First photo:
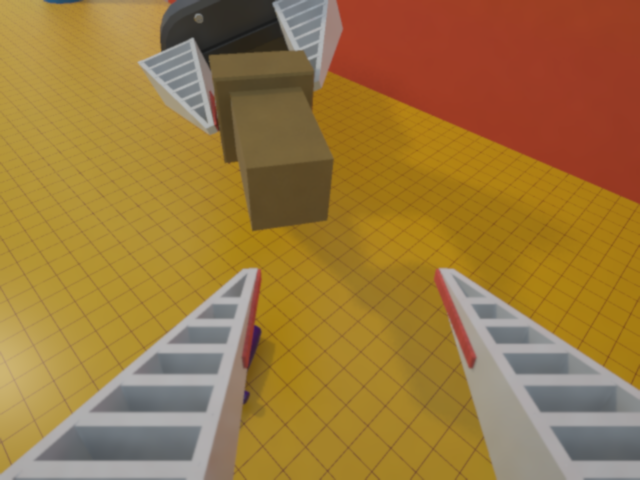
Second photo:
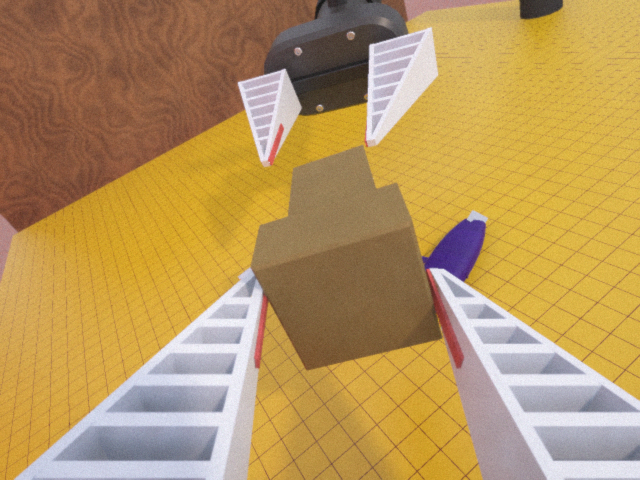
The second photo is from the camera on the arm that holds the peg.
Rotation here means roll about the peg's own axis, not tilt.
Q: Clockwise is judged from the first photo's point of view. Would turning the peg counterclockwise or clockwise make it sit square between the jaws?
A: Counterclockwise
